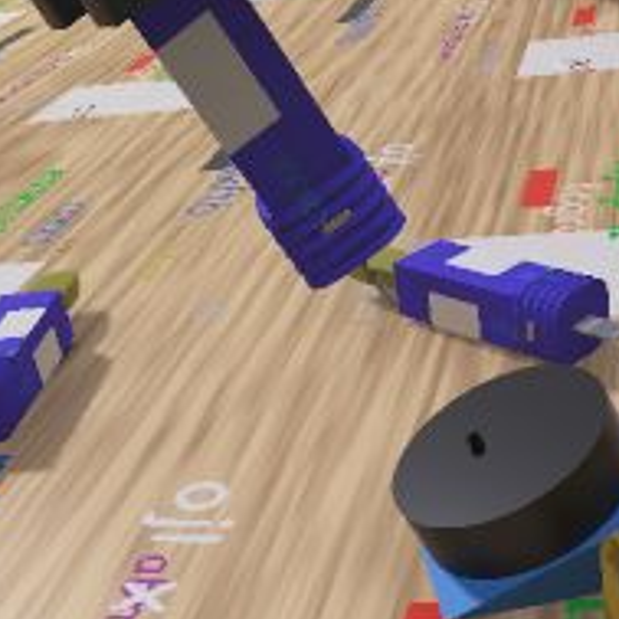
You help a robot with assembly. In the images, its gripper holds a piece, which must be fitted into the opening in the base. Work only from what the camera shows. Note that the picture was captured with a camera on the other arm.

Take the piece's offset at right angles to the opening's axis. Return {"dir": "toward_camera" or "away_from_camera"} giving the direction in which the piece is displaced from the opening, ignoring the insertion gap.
{"dir": "toward_camera"}
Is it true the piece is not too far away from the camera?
Yes
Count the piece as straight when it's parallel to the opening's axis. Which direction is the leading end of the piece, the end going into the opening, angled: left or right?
right
